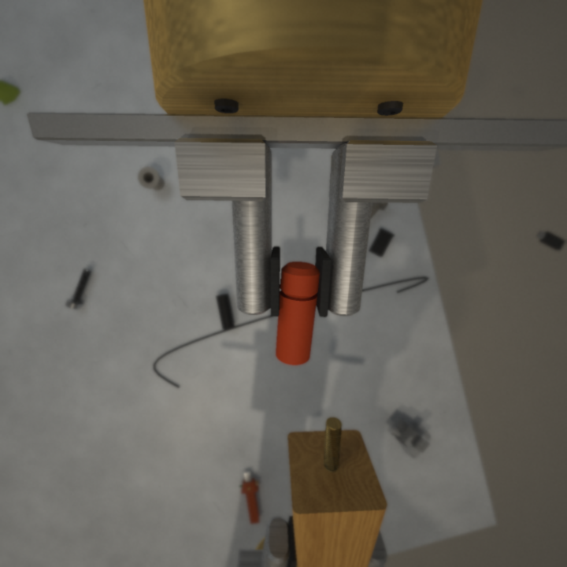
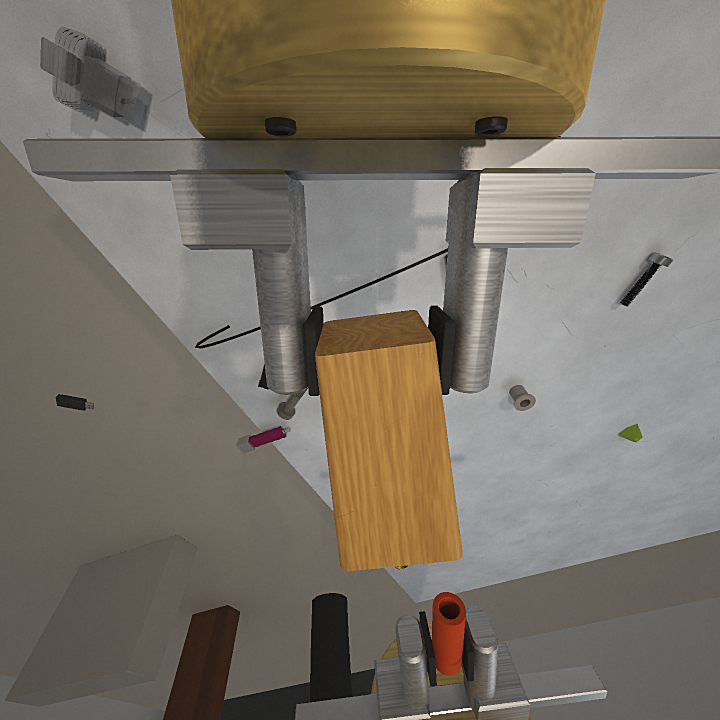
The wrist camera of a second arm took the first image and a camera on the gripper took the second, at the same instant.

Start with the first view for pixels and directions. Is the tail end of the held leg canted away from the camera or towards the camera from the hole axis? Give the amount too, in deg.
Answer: towards, 1°

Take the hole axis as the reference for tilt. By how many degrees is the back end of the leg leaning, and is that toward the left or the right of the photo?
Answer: 4°, toward the right.

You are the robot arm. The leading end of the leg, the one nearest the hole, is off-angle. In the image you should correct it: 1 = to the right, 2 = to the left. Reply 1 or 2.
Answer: 1
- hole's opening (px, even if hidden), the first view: (292, 354)
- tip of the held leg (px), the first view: (333, 422)
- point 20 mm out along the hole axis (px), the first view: (288, 402)
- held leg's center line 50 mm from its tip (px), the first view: (327, 516)
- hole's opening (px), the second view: (449, 608)
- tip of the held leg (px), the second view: (400, 561)
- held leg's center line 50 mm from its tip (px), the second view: (385, 435)
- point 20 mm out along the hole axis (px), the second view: (451, 569)
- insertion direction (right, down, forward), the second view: [0.06, 0.93, 0.37]
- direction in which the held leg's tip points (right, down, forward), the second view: [0.13, 0.91, 0.39]
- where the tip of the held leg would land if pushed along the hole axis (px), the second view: (402, 615)
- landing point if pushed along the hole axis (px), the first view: (344, 359)
